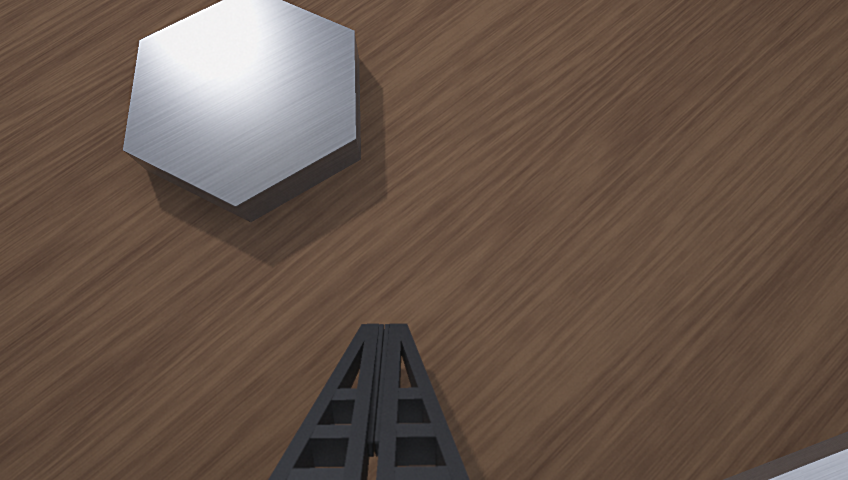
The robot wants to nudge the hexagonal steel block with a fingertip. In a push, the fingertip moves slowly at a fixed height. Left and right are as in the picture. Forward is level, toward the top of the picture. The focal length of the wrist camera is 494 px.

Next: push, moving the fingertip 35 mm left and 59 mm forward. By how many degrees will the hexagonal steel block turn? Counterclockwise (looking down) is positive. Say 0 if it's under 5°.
0
